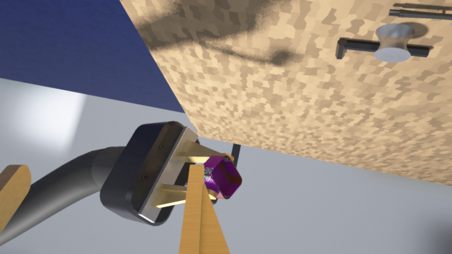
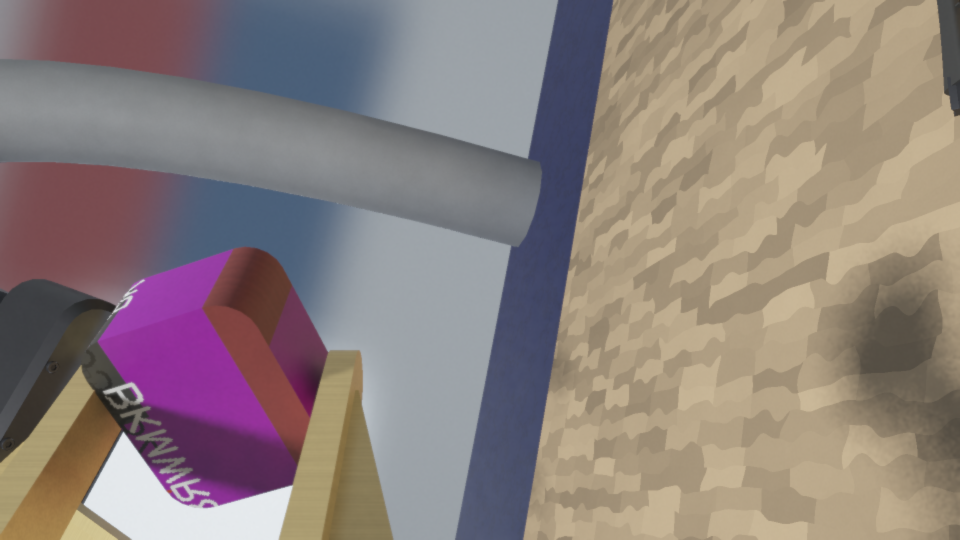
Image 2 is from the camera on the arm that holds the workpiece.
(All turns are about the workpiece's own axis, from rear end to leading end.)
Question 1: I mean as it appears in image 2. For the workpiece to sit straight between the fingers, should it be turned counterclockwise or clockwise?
Clockwise
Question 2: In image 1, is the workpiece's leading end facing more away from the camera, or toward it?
Toward
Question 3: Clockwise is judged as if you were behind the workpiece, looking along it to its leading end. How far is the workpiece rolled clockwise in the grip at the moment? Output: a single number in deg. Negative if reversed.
-19.6
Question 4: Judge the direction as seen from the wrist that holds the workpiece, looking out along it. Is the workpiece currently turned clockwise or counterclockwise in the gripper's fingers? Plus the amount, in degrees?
19.6° counterclockwise
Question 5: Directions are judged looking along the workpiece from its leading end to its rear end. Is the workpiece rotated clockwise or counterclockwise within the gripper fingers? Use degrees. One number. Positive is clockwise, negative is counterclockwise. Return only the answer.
19.6
